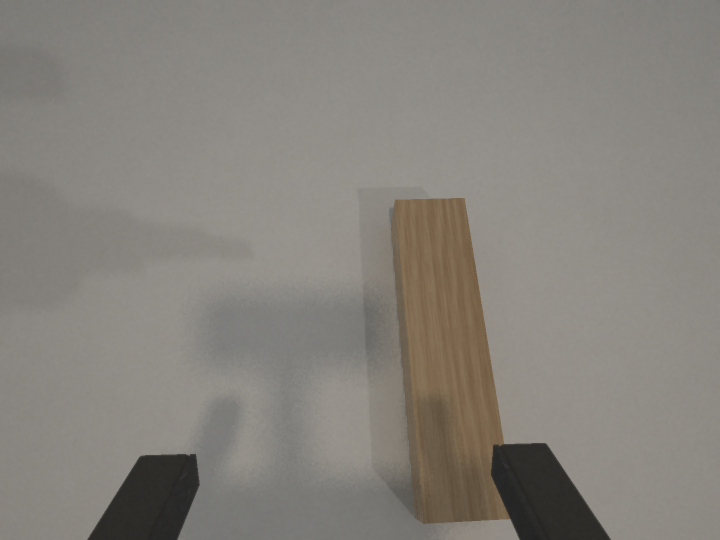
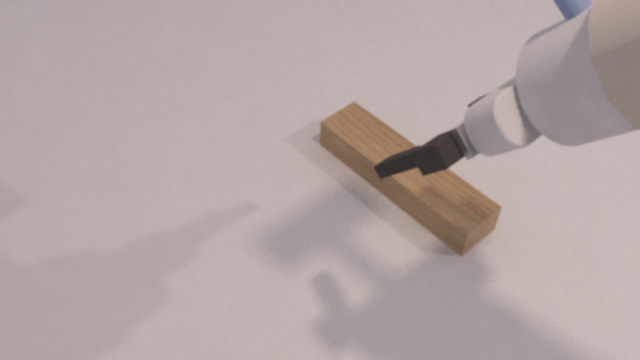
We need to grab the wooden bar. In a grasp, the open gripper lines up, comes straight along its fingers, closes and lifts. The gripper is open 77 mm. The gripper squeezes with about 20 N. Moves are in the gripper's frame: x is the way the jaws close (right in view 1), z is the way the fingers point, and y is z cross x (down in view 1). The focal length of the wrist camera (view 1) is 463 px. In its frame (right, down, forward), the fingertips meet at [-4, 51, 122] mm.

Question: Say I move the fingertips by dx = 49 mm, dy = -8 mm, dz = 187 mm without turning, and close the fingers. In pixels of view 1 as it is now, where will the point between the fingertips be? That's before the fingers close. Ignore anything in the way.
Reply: [418, 255]

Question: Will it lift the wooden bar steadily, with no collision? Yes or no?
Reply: Yes

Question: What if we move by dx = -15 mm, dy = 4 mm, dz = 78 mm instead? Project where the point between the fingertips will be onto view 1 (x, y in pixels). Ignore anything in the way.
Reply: [309, 348]

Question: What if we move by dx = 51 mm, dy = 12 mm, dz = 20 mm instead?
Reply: [508, 449]
